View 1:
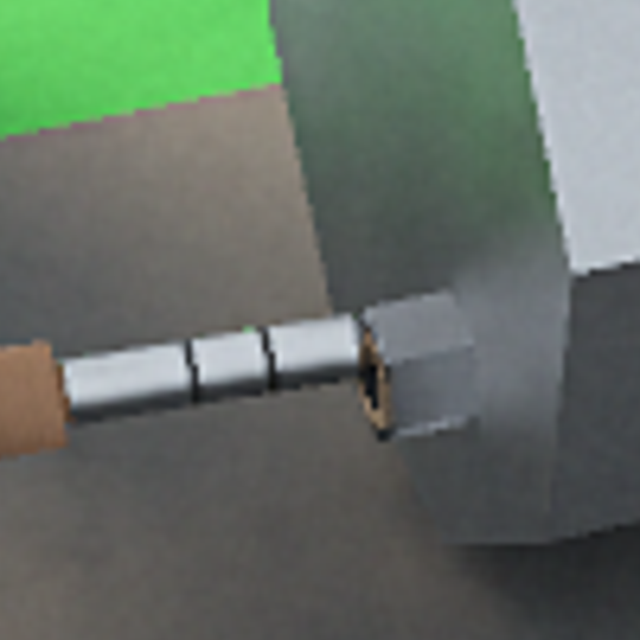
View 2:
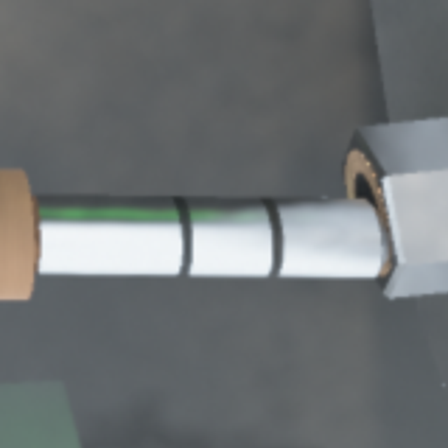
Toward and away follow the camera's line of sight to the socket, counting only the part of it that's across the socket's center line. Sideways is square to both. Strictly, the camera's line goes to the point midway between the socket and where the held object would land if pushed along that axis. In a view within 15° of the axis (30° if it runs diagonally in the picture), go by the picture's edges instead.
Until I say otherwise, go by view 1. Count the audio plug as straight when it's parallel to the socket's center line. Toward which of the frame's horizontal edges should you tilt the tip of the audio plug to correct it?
Toward the top edge

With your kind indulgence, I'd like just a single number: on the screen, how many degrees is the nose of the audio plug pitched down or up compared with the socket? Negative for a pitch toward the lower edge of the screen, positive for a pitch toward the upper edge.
-3°

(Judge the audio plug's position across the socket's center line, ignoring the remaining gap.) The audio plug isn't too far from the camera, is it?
No, it isn't.

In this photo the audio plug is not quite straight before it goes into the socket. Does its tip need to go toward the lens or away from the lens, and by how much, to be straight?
Away from the lens, 8°

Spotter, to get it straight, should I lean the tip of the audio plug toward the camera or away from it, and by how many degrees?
Away from the camera, 8°

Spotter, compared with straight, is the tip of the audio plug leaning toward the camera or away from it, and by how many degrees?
Toward the camera, 8°

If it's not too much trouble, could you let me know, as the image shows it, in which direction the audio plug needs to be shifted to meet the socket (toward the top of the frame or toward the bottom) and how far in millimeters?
Toward the bottom of the frame, 3 mm

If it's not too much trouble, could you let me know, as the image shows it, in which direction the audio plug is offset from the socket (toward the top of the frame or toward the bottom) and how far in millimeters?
Toward the top of the frame, 3 mm
